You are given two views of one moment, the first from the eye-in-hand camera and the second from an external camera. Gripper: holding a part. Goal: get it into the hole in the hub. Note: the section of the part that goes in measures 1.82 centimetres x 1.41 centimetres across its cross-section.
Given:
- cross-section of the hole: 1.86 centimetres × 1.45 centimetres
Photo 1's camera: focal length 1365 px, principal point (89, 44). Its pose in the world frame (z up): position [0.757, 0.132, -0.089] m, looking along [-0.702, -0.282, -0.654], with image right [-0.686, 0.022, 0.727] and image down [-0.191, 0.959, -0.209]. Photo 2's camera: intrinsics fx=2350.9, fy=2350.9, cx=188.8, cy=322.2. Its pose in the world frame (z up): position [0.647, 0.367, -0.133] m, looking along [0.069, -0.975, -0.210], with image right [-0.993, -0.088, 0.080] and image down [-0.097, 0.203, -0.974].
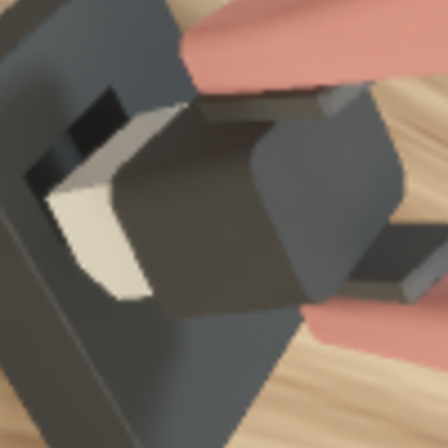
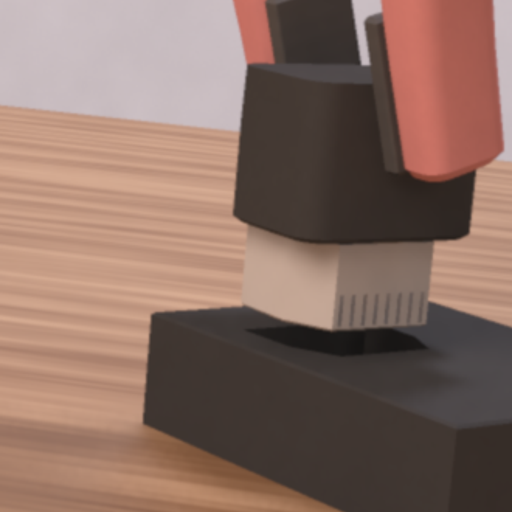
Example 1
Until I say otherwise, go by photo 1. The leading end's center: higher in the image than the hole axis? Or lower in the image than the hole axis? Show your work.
Leading end at (120, 211), hole at (99, 183)
Gap along the axis ≈ 3.4 mm
Pushed straight in, it lands at (97, 215)
Its miss has a component of 31.0 px toward the bottom of the picture
Scale that way ≈ 9.2 px/mm
Offset = 31.0 / 9.2 = 3.4 mm
Answer: Lower
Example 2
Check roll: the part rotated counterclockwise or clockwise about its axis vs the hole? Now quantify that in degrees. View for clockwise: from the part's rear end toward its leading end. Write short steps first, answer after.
Across its leading end, its midline runs from (92, 154) to (147, 266)
Matched to the hole, that would run from (89, 156) to (150, 264)
So it's rolled about 4° clockwise
Answer: Clockwise, 4 deg
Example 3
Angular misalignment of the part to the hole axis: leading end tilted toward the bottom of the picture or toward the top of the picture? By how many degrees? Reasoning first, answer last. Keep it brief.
Leading end at (120, 211)
20 mm back along its center line: (272, 184)
If it were straight, that would be at (272, 184)
The difference has a component of 0.0 px toward the bottom of the picture
At about 10.32 px/mm, that's 0.0 / 10.32 = 0.0 mm
Its rear end leans asin(0.0 / 20) = 0° that way
Answer: 0 deg
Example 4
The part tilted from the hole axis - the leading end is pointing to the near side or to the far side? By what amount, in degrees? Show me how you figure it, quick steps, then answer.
If it were straight, the part would be seen about 49° from end-on
It's seen about 49° from end-on
Its rear end leans 49 - 49 = 0°
Answer: 0 deg
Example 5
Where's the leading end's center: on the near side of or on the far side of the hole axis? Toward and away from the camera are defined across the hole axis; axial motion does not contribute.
Near side
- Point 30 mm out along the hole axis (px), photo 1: (329, 138)
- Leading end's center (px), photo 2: (342, 315)
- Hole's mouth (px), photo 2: (345, 338)
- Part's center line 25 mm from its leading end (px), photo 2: (363, 93)
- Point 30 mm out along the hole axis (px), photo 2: (370, 76)
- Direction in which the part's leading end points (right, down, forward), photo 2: [-0.08, 0.97, 0.21]
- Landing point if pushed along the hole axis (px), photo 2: (339, 344)
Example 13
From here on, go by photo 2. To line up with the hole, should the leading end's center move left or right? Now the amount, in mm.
Right, 0.5 mm
